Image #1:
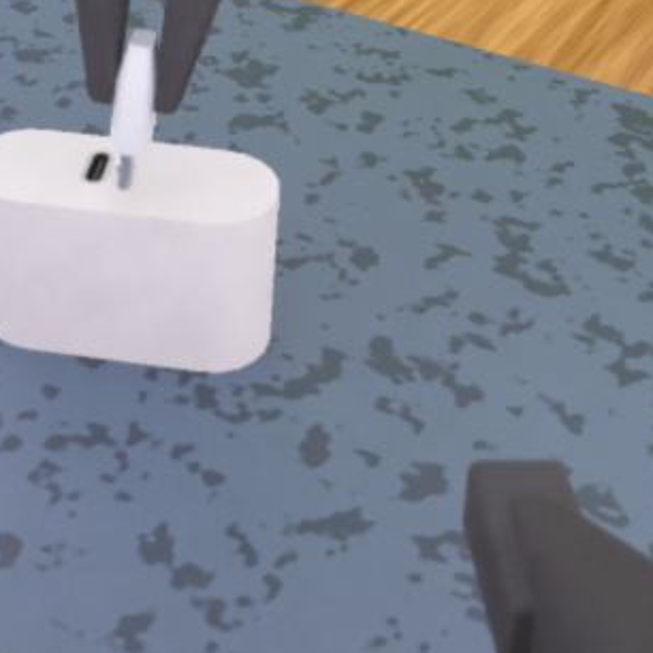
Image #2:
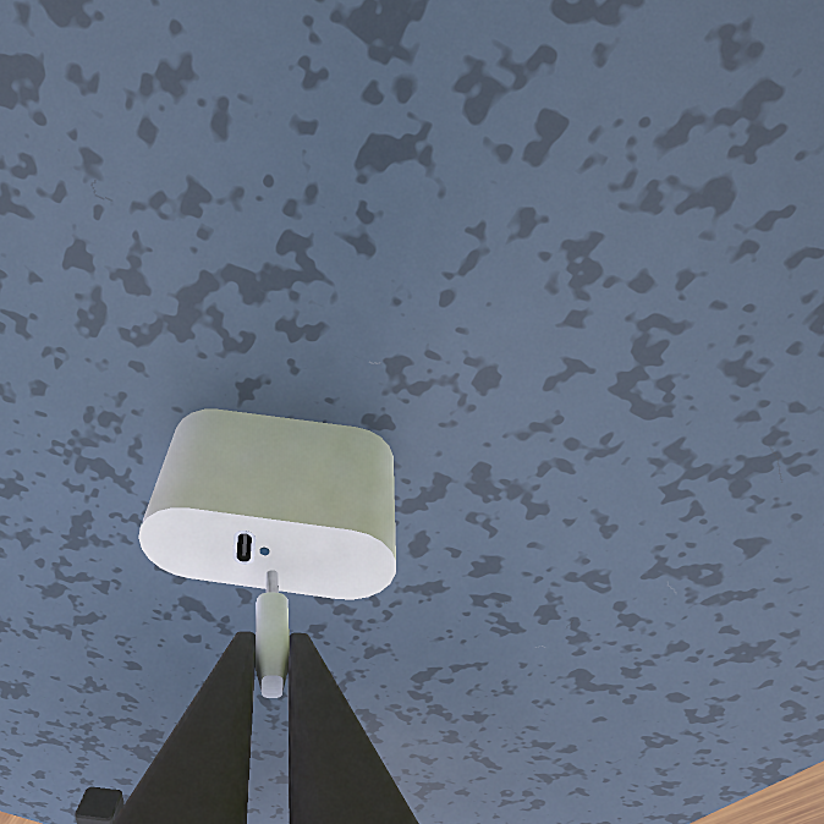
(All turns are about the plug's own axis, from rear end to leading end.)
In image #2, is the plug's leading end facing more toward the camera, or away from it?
Away
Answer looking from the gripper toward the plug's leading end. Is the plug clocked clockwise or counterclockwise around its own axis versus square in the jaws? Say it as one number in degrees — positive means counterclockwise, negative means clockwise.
0.1
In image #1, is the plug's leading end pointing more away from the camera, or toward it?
Away
